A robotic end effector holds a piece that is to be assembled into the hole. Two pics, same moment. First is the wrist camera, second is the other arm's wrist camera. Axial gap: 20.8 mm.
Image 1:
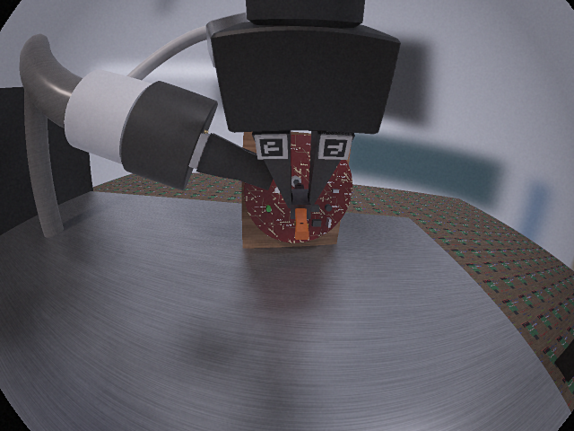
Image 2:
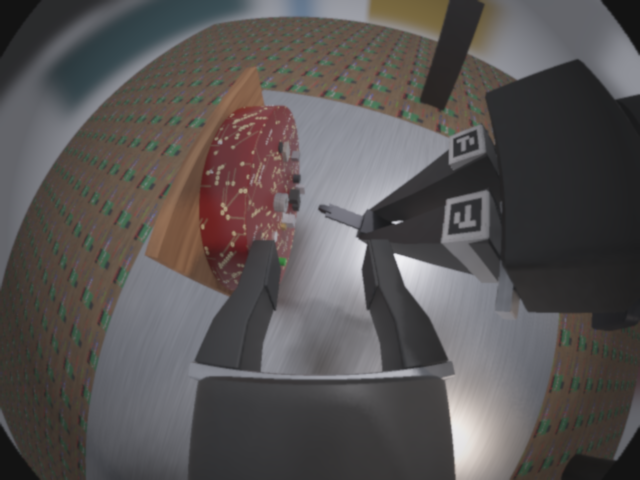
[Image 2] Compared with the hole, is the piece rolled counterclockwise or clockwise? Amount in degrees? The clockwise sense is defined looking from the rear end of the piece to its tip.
Can't tell exactly from this view: probably between 18.0° clockwise and 27.0° counterclockwise. A closer look or another angle would help.
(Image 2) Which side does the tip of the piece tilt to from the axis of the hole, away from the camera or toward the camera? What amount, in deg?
toward, 1.0°
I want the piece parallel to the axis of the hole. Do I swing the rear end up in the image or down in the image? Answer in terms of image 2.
up
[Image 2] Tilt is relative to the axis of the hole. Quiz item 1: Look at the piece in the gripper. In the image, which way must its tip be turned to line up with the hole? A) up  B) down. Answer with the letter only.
B
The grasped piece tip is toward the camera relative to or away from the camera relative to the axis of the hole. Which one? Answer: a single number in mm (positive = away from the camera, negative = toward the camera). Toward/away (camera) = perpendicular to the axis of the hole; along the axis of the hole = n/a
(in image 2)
-3.4
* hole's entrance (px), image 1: (296,182)
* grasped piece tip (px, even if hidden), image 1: (299,184)
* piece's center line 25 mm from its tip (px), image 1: (299,194)
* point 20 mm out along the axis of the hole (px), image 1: (300,186)
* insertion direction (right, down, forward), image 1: [-0.22, -0.34, 0.91]
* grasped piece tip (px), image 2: (318,207)
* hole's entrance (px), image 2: (286,203)
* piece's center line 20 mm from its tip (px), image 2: (349,218)
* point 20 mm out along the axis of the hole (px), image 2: (317,205)
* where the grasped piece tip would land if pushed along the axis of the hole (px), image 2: (284,204)
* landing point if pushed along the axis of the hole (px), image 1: (294,179)
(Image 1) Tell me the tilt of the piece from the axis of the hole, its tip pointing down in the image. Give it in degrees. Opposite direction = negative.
-7.3
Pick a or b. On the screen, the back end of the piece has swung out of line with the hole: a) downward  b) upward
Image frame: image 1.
a
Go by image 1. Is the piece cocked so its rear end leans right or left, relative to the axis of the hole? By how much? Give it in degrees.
left, 12.7°
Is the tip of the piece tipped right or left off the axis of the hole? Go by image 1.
right
